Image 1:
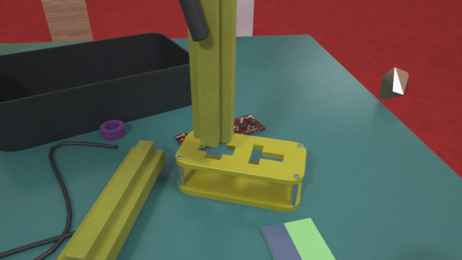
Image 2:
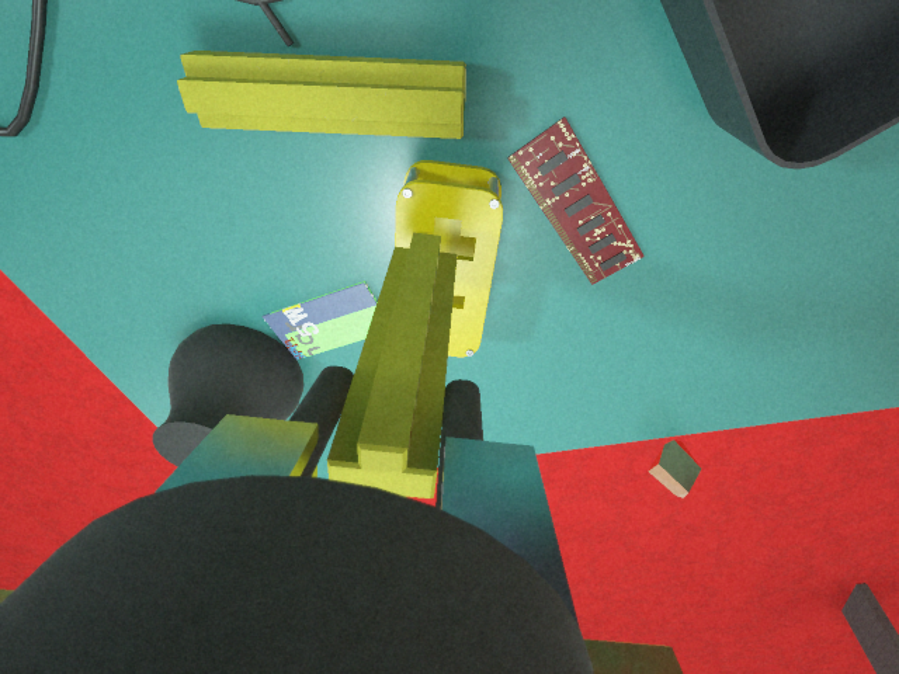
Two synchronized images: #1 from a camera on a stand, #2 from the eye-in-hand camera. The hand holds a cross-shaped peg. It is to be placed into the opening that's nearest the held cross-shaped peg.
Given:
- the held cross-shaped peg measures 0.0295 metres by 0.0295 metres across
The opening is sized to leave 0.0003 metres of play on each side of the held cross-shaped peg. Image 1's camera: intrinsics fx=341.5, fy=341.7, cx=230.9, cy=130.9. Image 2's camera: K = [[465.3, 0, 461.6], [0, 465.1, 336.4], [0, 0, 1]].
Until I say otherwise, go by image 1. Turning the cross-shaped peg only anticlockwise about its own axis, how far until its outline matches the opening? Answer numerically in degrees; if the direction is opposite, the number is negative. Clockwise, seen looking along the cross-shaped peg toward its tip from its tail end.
0
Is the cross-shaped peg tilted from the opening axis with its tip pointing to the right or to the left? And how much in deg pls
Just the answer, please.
0°
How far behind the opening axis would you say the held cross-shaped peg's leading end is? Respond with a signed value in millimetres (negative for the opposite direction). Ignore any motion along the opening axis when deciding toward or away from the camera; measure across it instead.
-8.3
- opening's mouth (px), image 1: [217, 148]
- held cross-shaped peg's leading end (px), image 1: [214, 136]
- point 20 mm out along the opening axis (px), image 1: [216, 128]
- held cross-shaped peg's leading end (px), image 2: [425, 261]
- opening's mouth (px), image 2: [445, 246]
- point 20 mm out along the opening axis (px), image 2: [442, 266]
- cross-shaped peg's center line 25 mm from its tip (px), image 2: [419, 289]
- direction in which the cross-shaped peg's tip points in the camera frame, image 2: [0.04, -0.62, 0.78]
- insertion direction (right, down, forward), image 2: [0.04, -0.62, 0.78]
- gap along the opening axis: 17.2 mm
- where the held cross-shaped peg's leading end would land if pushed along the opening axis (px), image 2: [428, 244]
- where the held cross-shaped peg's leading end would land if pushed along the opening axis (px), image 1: [214, 154]
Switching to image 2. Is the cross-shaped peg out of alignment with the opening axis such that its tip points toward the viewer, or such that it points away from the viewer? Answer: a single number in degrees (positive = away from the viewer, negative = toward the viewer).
0
